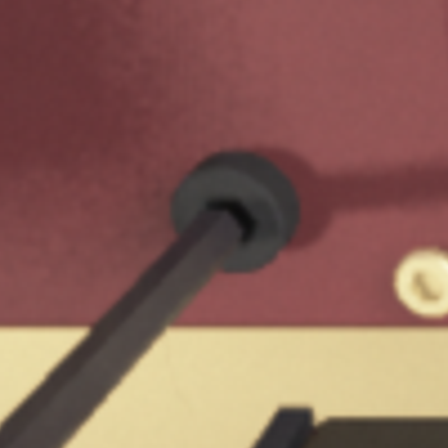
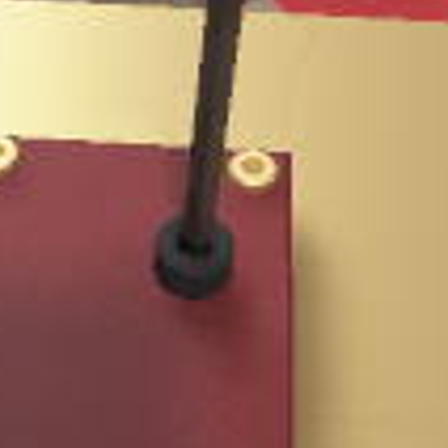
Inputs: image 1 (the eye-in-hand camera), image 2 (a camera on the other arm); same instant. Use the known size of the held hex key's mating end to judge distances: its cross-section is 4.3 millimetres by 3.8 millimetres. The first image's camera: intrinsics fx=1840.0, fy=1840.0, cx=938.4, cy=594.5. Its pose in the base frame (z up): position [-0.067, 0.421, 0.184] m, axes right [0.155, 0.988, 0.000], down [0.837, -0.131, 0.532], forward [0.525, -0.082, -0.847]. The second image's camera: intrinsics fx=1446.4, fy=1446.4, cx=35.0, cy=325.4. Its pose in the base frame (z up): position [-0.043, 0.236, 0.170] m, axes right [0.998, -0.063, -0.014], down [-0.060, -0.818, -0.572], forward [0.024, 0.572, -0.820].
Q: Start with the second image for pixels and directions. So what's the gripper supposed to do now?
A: It's lined up and straight, so slide it straight in.
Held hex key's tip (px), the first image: (220, 230)
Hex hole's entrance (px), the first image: (226, 223)
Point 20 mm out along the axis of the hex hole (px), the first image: (145, 311)
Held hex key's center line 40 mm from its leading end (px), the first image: (34, 434)
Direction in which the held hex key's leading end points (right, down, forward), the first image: [0.00, -0.53, 0.85]
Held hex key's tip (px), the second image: (196, 234)
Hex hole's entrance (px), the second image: (195, 242)
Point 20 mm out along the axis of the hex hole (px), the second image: (208, 135)
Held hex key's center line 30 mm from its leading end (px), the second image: (217, 62)
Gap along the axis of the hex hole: 2 mm
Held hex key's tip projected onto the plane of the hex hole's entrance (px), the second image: (195, 242)
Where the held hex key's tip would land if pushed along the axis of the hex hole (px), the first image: (226, 223)
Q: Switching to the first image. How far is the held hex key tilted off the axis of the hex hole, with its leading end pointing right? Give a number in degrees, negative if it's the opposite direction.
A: 0
